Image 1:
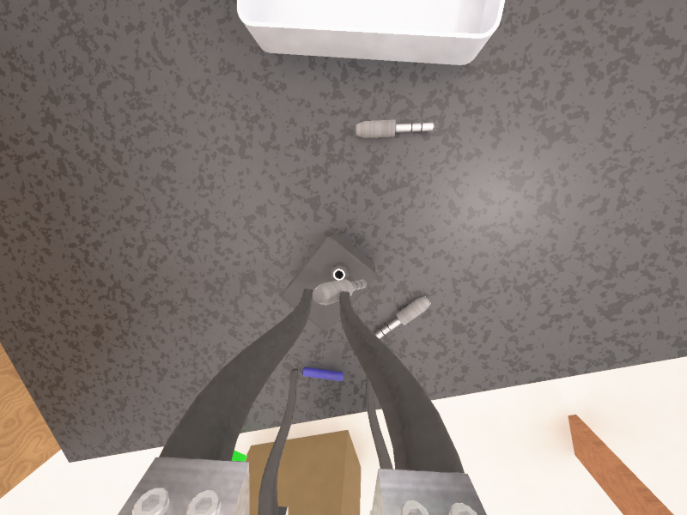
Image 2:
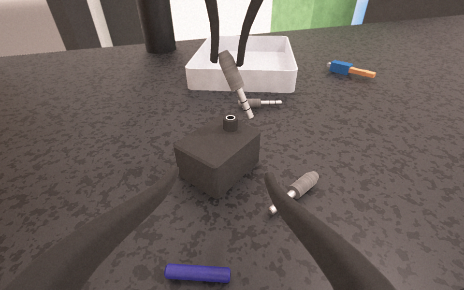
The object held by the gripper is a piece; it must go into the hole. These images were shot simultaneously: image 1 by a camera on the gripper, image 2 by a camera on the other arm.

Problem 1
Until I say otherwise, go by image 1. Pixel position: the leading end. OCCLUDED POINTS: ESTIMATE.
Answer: (363, 283)
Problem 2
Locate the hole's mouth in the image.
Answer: (339, 274)
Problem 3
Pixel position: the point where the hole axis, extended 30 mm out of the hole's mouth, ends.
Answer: (334, 287)
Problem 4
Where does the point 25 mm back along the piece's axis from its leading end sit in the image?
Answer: (348, 287)
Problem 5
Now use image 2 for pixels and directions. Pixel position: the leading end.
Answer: (250, 118)
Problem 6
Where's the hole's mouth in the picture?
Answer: (230, 117)
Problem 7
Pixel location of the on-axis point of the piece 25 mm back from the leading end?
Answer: (240, 92)
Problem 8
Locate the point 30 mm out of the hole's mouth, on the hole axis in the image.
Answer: (229, 86)
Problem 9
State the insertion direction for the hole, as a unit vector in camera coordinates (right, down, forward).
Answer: [0.02, 0.81, 0.59]
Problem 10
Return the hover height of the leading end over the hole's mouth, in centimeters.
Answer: 0.25
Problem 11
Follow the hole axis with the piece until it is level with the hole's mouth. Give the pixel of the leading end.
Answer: (250, 120)
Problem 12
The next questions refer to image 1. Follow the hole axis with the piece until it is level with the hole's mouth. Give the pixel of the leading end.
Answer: (363, 282)
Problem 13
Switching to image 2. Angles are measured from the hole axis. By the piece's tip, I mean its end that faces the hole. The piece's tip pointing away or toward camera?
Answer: toward
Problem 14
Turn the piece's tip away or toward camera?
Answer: away
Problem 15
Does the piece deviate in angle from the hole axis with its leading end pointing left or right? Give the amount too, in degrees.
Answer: 23° right
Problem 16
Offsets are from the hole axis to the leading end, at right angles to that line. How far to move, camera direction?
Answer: 5.0 mm away from the camera.
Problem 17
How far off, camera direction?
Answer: 5.0 mm too close to the camera.
